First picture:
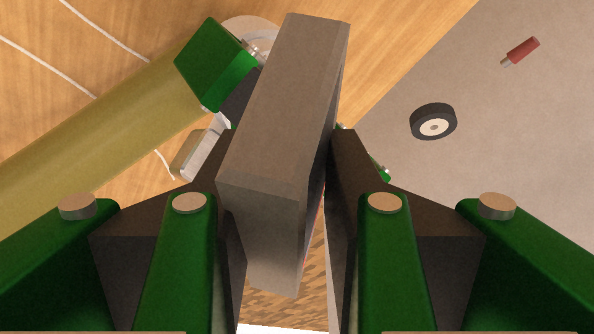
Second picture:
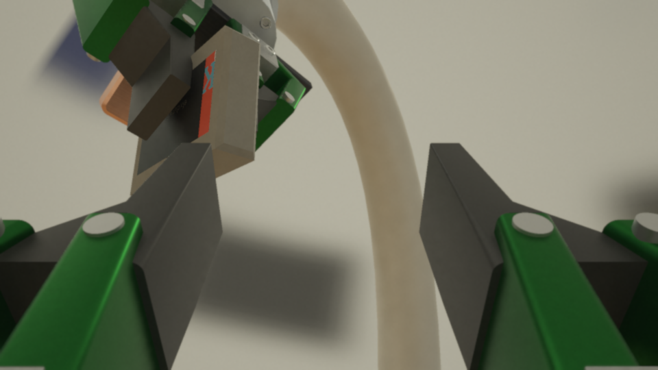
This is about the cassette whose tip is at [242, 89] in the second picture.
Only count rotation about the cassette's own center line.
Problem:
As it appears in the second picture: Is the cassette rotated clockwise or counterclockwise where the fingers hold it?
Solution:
Counterclockwise

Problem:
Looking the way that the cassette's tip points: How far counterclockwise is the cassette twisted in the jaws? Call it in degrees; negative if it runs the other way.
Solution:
-15

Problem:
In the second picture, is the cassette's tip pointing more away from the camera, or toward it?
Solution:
Toward

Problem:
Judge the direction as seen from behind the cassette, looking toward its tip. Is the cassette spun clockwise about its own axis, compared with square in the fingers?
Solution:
Yes

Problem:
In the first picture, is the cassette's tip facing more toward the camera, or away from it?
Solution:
Away
